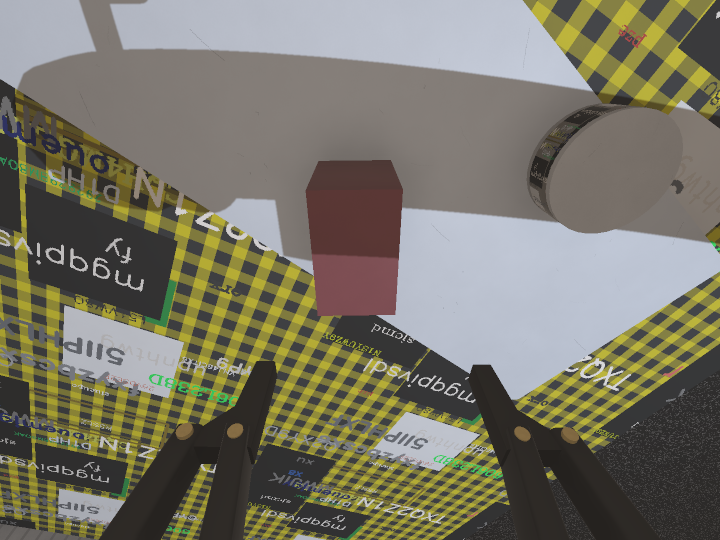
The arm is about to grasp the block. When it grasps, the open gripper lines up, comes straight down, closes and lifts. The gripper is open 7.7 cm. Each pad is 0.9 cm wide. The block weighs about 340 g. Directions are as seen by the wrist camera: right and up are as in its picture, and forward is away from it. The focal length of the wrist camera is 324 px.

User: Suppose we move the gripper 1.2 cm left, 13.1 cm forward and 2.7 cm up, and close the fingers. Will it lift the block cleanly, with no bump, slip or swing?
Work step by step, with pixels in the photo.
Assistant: Open fingertips: [304, 285] and [400, 287]
Their height above the table: 4.0 cm
Way in: clear.
The fingers overlap it by 3.4 cm from their tips.
Width at the pads: 5.5 cm
Once gripped, the pads press on it head-on.
Weight: about 340 g
Center of mass: [355, 235], 4.4 cm horizontally from the middle of where it's gripped
The pads can hold that.
Answer: Yes.

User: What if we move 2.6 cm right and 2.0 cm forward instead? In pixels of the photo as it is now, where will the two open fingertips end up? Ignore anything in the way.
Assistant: [344, 356] and [511, 359]

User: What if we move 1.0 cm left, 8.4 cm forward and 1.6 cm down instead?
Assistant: [294, 355] and [412, 357]

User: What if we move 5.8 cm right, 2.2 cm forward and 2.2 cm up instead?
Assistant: [413, 307] and [577, 311]

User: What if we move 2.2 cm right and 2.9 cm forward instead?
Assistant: [336, 351] and [493, 353]

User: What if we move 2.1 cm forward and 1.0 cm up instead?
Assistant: [288, 334] and [454, 337]

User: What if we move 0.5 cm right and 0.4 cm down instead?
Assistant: [288, 380] and [482, 382]

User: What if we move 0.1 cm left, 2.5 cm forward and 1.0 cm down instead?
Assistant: [288, 374] and [450, 377]
